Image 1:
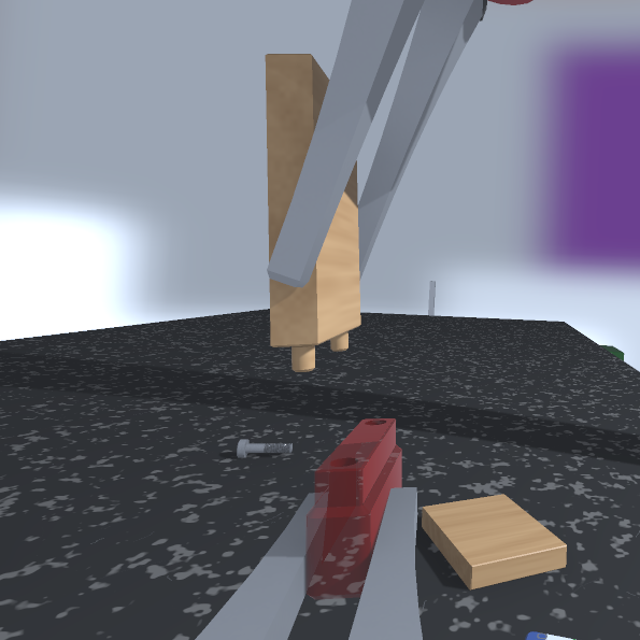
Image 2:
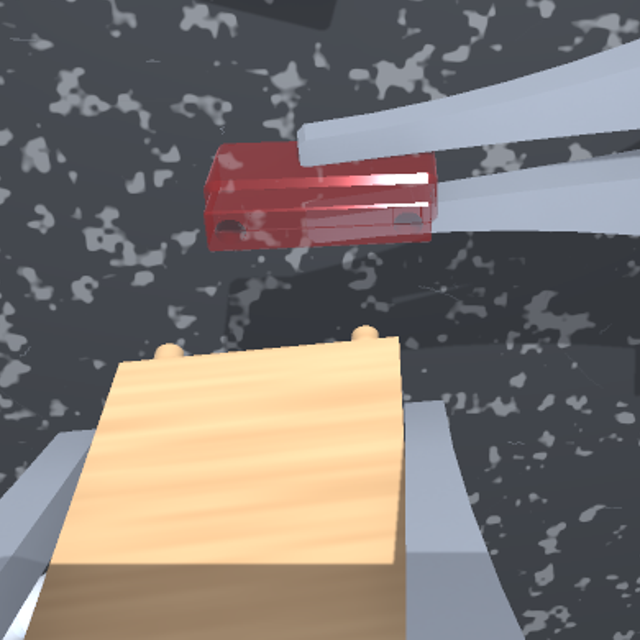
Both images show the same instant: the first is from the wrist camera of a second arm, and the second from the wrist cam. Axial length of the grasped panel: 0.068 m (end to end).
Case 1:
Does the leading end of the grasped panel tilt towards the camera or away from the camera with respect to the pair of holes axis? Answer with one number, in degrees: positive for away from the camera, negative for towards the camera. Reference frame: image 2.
-1
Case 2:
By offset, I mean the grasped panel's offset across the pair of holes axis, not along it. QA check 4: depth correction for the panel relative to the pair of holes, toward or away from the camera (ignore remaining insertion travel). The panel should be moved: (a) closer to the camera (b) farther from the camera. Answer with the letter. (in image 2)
a
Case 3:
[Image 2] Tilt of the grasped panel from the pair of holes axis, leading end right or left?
left
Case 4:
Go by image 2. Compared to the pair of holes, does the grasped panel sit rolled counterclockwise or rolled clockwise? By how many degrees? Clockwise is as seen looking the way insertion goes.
counterclockwise, 1°
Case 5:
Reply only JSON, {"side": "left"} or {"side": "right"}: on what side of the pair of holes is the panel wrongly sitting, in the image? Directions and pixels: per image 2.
{"side": "left"}
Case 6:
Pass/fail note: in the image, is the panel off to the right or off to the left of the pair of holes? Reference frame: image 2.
Off to the left
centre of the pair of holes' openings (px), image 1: (361, 439)
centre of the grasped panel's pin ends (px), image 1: (323, 359)
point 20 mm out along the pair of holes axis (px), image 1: (361, 352)
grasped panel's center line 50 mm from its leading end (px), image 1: (319, 158)
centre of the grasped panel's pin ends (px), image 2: (269, 342)
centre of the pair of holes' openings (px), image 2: (320, 228)
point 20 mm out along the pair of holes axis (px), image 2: (311, 299)
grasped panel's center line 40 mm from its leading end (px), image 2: (238, 564)
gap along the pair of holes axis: 17.7 mm
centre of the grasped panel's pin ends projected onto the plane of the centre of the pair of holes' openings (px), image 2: (280, 276)
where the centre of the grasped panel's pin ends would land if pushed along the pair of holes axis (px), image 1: (323, 432)
